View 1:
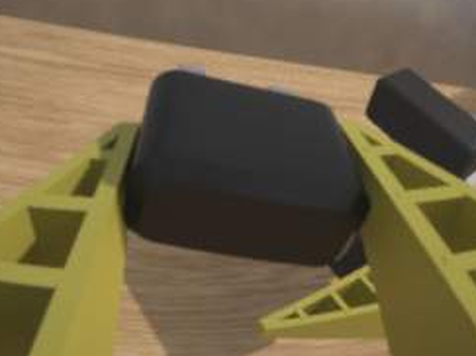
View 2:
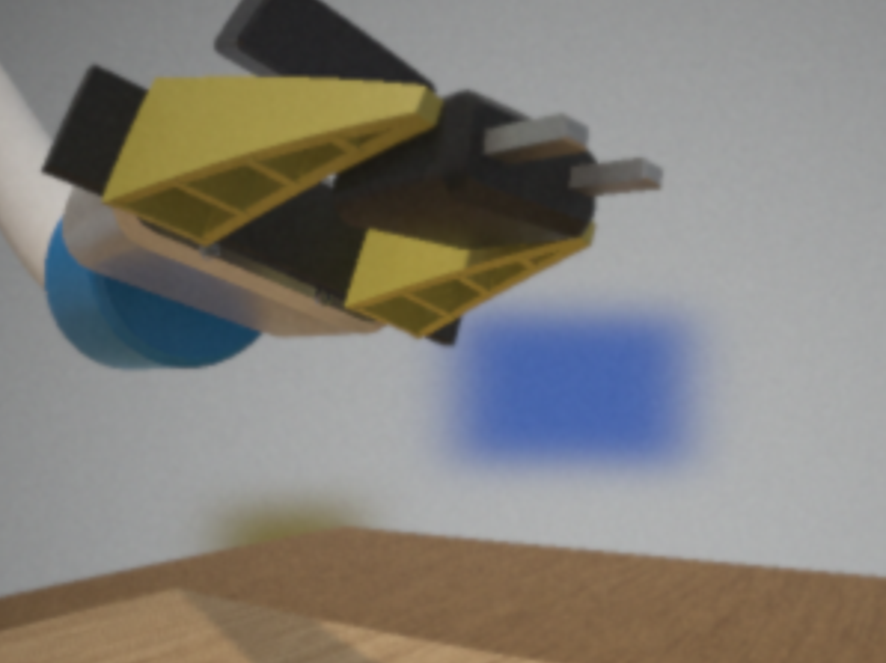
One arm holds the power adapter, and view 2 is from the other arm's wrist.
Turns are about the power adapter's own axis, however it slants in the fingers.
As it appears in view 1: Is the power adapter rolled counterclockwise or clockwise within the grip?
clockwise
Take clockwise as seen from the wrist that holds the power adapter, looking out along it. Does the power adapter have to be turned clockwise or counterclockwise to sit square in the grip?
counterclockwise
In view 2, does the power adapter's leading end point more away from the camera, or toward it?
toward
